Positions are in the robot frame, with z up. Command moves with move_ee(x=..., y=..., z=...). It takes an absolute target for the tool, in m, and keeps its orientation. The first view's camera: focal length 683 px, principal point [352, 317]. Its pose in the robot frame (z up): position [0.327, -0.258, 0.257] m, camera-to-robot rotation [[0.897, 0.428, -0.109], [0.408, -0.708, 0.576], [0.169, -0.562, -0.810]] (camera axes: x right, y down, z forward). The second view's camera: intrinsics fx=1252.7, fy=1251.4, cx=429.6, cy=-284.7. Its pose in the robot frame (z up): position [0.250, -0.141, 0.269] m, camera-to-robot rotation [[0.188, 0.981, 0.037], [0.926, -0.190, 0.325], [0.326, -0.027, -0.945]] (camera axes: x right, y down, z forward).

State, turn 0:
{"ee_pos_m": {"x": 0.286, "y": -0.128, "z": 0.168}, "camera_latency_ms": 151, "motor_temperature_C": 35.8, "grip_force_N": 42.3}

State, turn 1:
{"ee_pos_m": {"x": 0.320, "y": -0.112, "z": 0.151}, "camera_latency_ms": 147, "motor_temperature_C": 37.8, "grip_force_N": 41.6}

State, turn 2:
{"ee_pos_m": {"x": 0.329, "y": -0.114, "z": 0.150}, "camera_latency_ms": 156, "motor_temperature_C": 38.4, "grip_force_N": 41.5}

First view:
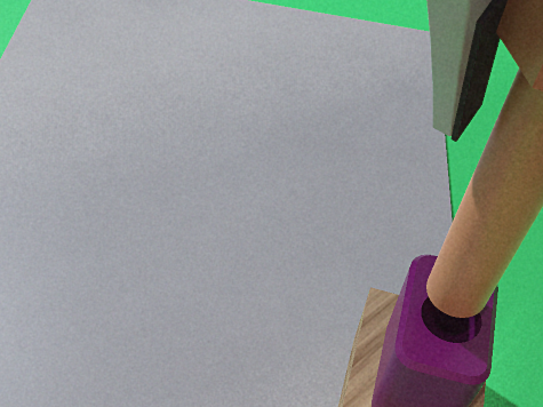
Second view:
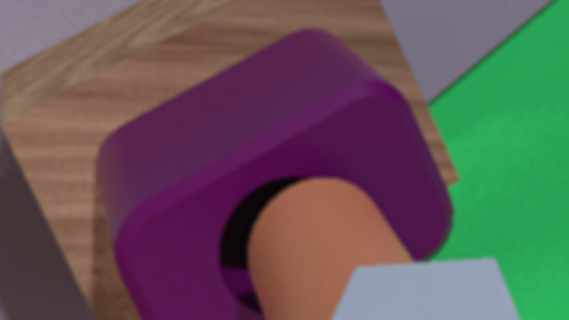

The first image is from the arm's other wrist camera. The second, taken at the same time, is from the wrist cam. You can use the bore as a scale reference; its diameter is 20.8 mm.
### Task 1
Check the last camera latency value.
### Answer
156 ms

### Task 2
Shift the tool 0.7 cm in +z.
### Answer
move_ee(x=0.329, y=-0.114, z=0.157)
